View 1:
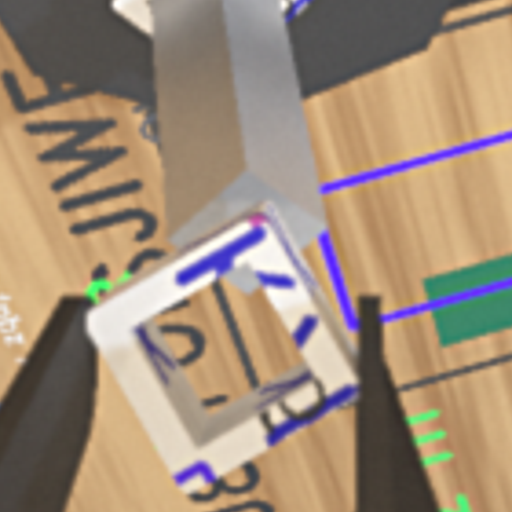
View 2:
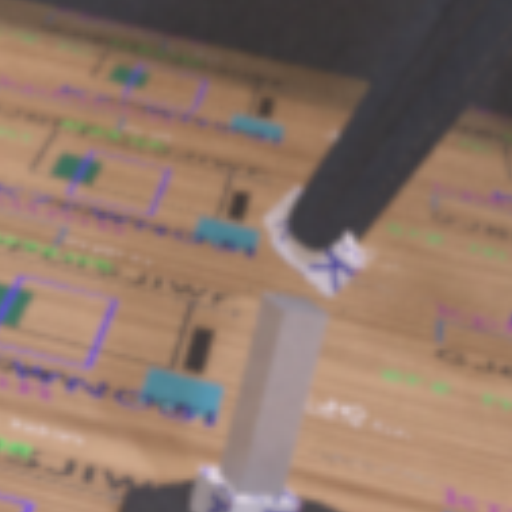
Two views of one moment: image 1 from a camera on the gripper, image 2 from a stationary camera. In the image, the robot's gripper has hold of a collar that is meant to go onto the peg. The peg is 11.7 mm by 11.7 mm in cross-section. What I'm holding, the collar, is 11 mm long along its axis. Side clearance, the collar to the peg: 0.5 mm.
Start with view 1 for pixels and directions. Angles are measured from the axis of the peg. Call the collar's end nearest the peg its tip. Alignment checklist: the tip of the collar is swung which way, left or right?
right
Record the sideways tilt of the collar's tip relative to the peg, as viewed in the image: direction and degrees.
Right, 6°
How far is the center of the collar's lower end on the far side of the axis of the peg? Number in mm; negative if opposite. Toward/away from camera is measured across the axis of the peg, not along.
2.9
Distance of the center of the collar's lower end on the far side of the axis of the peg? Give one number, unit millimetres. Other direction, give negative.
2.9
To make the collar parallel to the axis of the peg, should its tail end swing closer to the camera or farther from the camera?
Farther
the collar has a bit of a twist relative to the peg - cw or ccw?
cw
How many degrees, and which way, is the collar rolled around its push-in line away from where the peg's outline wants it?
16° clockwise.
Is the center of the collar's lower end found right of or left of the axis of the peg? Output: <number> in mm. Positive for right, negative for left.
-2.7
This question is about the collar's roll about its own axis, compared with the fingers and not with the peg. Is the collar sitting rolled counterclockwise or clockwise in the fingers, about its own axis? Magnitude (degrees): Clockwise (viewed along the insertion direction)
Counterclockwise, 30°
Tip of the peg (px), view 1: (248, 234)
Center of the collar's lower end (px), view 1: (232, 327)
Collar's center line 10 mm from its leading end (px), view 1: (223, 352)
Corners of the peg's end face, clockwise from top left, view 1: (166, 240), (247, 169), (328, 227), (248, 294)
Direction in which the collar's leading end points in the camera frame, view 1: [0.00, 0.00, 1.00]
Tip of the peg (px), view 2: (295, 303)
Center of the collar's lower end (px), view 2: (296, 257)
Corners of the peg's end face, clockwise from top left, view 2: (262, 293), (305, 296), (328, 314), (285, 311)
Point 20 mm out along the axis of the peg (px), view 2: (315, 223)
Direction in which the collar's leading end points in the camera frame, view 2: [-0.69, 0.68, 0.24]
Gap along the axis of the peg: 10.0 mm
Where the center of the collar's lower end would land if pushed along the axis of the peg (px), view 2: (286, 297)
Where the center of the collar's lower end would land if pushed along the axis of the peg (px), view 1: (224, 259)
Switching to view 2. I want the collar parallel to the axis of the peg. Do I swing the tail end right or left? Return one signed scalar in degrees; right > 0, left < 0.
-32
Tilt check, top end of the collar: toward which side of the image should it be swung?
Left
